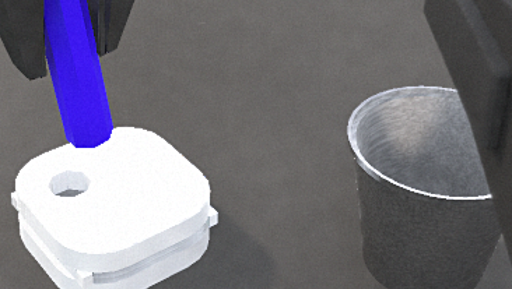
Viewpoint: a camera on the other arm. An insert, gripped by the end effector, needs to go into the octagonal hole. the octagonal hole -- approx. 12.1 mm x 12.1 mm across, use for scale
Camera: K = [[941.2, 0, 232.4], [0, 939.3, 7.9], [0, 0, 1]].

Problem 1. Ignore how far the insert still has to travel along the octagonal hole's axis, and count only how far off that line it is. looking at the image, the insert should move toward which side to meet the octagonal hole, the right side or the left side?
the left side
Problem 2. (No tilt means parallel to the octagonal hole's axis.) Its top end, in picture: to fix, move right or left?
right
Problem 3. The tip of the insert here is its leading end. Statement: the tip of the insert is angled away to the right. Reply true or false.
true
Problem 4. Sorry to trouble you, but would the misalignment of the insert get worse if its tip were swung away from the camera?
Yes
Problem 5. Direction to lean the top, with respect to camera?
Away from the camera.
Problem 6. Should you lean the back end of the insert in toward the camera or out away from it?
away
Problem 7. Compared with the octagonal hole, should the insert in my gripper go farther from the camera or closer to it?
It should go farther from the camera.
